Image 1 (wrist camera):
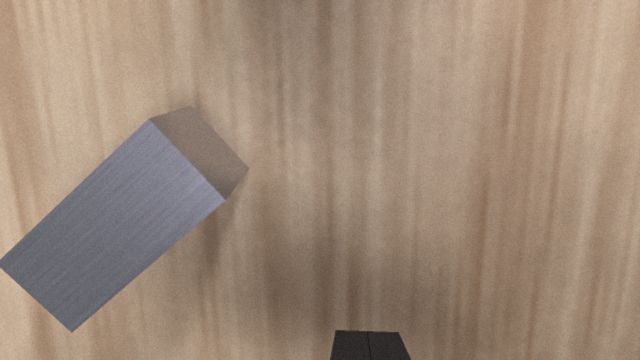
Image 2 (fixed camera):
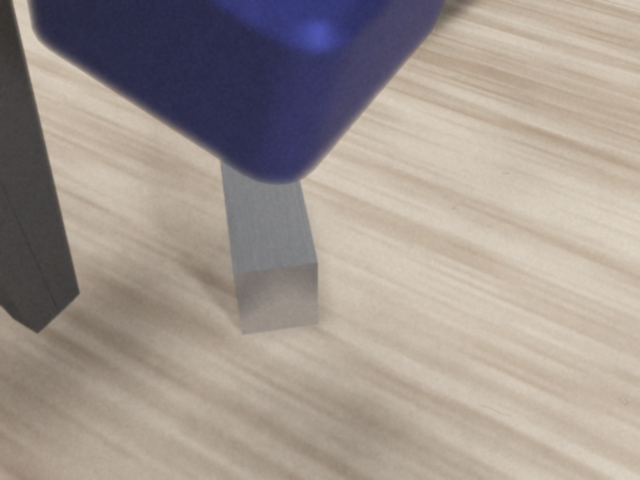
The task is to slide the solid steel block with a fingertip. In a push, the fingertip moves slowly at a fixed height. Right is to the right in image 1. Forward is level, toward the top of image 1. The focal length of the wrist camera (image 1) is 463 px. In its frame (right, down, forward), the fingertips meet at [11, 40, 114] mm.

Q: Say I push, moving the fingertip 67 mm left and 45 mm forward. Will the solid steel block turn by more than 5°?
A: Yes.
